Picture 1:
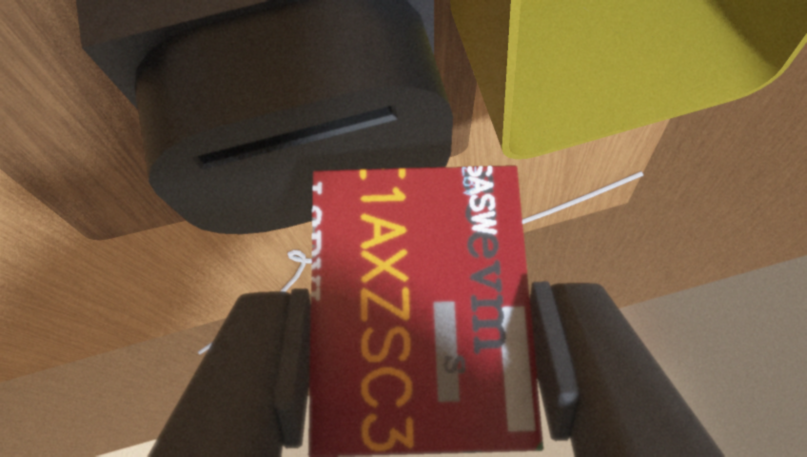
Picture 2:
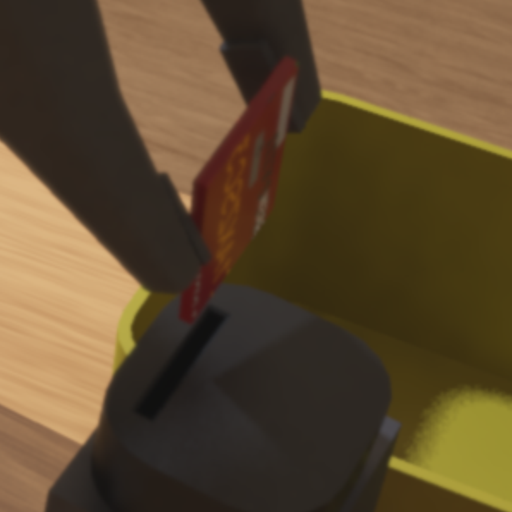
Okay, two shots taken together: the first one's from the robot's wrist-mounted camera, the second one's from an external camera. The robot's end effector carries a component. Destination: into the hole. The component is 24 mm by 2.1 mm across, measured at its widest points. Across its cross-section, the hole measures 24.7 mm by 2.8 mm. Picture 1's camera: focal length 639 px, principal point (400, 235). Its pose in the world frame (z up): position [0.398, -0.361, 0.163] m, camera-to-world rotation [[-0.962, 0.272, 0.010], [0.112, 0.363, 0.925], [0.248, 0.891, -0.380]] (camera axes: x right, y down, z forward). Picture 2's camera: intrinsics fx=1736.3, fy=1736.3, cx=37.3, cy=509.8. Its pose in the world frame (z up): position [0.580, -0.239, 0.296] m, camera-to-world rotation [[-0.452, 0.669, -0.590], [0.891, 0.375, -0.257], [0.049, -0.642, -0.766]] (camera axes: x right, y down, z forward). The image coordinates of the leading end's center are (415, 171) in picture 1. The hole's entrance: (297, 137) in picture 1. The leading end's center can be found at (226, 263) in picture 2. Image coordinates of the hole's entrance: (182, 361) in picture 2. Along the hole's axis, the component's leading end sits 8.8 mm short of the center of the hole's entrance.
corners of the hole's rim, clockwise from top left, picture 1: (196, 158), (392, 107), (393, 118), (204, 167)
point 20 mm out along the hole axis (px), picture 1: (332, 289)
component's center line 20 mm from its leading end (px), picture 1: (421, 338)
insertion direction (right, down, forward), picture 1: [-0.25, -0.92, 0.31]
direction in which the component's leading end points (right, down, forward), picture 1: [-0.03, -0.95, 0.32]
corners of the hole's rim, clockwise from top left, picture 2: (210, 307), (227, 315), (152, 418), (134, 409)
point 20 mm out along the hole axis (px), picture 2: (209, 261)
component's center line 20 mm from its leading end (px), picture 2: (238, 177)
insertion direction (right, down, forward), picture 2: [-0.12, 0.61, 0.79]
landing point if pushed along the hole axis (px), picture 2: (214, 306)
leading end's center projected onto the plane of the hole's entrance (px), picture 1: (396, 107)
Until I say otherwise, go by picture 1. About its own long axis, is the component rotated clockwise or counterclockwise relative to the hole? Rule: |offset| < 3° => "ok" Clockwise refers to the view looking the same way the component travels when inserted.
ok
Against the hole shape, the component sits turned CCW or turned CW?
CW
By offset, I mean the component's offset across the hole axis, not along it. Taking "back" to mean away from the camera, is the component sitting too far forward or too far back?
too far forward
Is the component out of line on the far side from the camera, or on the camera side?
On the camera side, 1.1 mm.
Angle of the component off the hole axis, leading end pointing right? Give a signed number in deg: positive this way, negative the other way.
13.1
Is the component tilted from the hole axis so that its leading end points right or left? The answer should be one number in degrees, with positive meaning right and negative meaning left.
13.1
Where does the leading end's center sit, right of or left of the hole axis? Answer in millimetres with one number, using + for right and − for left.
12.9
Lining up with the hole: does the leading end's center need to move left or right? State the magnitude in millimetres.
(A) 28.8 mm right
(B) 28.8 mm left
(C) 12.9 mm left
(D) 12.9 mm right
C
